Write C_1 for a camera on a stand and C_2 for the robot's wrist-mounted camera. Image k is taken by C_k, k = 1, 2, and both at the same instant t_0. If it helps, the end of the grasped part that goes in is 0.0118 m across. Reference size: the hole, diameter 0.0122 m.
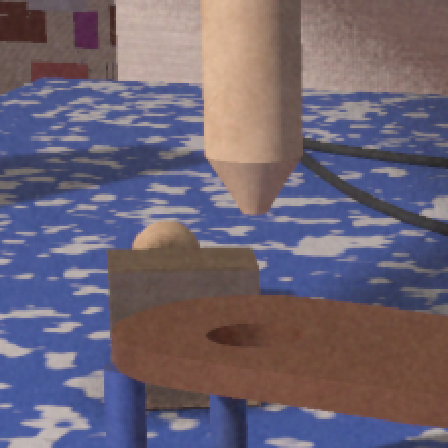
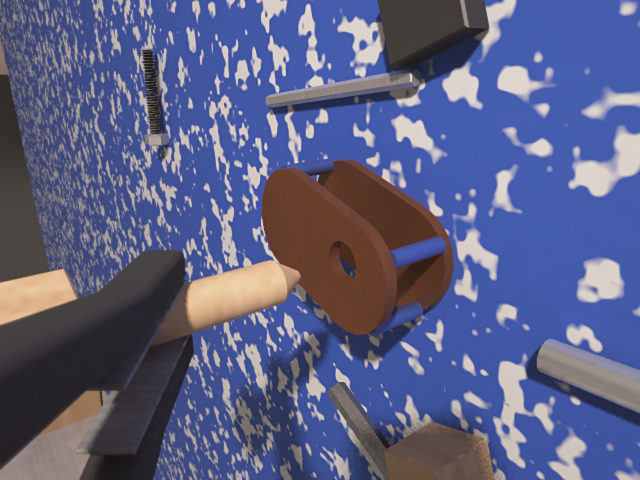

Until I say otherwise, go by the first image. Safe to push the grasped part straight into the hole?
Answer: Yes. It's lined up and straight, so slide it straight in.
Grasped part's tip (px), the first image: [254, 212]
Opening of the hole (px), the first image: [255, 335]
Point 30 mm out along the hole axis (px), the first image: [251, 91]
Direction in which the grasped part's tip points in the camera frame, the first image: [-0.02, 0.95, 0.31]
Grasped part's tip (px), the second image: [297, 275]
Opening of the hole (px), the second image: [342, 261]
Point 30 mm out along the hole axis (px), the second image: [249, 289]
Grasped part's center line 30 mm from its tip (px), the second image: [191, 307]
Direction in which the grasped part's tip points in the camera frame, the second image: [0.80, -0.21, 0.56]
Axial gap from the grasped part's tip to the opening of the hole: 15.3 mm
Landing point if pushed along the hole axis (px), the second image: [341, 262]
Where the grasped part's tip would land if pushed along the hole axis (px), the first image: [256, 334]
